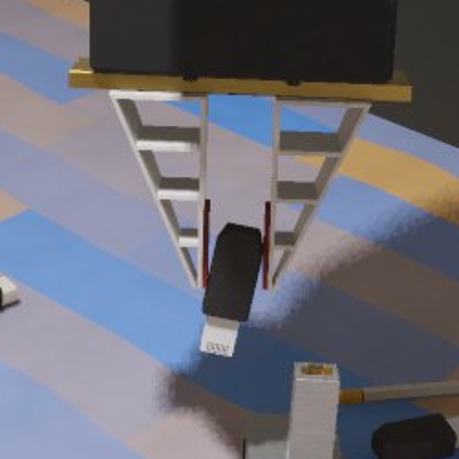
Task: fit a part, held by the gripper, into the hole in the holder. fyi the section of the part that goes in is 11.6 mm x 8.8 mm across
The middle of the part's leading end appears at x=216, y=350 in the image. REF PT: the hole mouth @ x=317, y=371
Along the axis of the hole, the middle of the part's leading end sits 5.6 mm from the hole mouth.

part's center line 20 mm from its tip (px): x=227, y=300
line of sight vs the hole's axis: 66 deg
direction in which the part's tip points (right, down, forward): [-0.23, 0.94, 0.27]
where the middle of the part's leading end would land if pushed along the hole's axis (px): x=215, y=364
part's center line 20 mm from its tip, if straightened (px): x=219, y=298

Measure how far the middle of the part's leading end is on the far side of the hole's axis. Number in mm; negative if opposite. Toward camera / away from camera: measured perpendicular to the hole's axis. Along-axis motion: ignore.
-1.1

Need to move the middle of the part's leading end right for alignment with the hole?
yes

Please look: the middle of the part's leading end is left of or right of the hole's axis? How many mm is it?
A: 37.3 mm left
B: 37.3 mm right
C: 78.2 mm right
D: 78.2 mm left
A

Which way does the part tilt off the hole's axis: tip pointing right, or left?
left

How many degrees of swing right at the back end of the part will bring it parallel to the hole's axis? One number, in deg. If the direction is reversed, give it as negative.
-8
